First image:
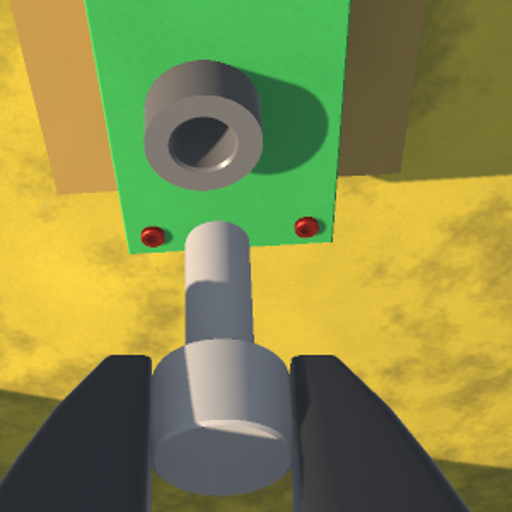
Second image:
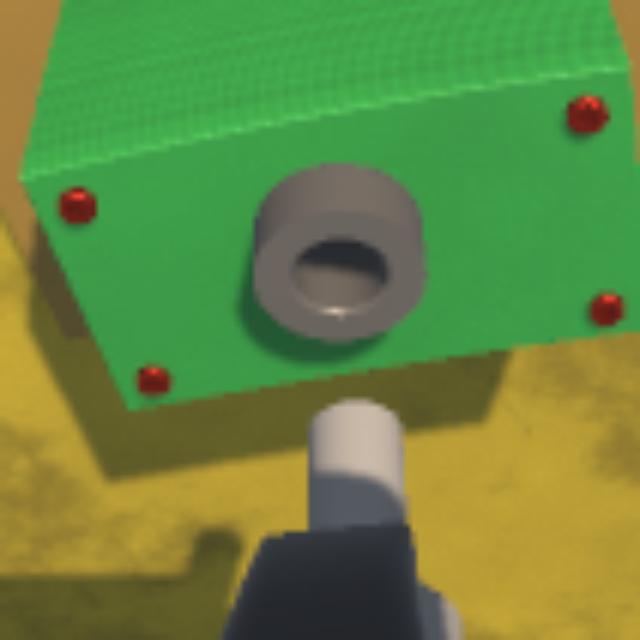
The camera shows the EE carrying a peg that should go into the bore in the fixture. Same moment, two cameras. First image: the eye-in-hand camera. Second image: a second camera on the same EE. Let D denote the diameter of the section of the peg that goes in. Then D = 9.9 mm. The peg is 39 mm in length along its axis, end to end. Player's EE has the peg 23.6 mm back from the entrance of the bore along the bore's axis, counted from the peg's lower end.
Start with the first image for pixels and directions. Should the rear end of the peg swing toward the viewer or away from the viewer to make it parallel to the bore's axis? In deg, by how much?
0°

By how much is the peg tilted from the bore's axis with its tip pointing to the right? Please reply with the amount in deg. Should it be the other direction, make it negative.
1

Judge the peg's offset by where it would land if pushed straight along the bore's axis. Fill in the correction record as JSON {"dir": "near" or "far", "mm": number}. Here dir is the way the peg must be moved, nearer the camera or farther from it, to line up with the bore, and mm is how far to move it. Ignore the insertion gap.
{"dir": "far", "mm": 0.7}

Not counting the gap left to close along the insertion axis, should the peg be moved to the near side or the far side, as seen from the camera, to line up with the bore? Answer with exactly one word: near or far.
far
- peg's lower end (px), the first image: (217, 244)
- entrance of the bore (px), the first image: (203, 145)
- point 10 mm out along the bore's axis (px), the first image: (204, 186)
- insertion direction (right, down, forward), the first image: [-0.01, -0.84, 0.54]
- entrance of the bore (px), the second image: (340, 277)
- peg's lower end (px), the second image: (355, 434)
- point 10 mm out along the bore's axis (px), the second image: (342, 335)
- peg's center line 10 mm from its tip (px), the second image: (357, 505)
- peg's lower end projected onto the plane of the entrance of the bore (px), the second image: (349, 287)
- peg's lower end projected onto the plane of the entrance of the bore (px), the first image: (213, 141)
